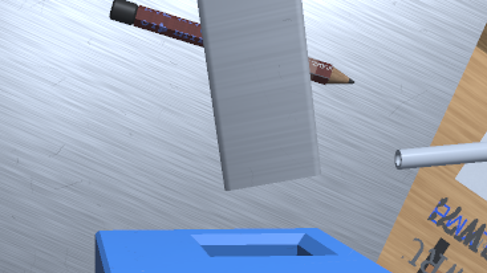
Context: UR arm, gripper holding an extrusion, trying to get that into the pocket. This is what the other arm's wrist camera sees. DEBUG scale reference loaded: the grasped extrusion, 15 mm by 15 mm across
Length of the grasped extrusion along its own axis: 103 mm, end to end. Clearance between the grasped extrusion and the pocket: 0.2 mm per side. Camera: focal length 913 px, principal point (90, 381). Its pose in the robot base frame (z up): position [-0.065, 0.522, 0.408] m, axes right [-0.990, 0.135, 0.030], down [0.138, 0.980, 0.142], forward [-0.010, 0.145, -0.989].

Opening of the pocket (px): (260, 244)
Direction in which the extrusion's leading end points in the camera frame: [0.19, 0.92, 0.33]
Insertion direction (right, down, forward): [0.00, 0.95, 0.32]
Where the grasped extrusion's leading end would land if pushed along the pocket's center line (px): (268, 224)
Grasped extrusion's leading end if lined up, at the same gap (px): (263, 189)

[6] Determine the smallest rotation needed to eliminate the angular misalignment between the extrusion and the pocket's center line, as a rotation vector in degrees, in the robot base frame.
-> [0, -2, -11]

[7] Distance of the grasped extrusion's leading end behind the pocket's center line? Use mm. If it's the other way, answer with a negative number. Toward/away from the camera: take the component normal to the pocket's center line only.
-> 18.1

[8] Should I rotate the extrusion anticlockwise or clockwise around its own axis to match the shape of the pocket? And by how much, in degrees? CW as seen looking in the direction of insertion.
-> Anticlockwise, 11°

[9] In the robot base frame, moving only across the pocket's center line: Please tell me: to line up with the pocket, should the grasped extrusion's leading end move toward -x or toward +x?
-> +x

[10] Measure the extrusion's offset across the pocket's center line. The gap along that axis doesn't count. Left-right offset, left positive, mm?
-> -1.1 mm

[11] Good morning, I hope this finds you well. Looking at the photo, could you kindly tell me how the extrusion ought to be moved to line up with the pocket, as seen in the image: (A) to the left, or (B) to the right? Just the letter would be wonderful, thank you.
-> A

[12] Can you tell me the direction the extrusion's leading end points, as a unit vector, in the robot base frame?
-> [-0.07, 0.98, -0.19]

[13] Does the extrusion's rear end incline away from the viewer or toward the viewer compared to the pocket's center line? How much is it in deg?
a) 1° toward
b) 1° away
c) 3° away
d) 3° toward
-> d

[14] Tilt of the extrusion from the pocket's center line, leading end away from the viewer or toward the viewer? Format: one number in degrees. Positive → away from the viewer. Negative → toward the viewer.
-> 3

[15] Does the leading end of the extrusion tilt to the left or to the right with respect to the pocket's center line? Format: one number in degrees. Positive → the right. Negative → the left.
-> 11

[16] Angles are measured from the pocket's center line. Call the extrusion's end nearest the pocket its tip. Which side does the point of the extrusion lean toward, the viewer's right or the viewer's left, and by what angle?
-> The viewer's right, 11°

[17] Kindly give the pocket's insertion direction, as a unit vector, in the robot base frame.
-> [0.12, 0.97, -0.19]
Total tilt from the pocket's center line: 11°
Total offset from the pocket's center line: 18.2 mm
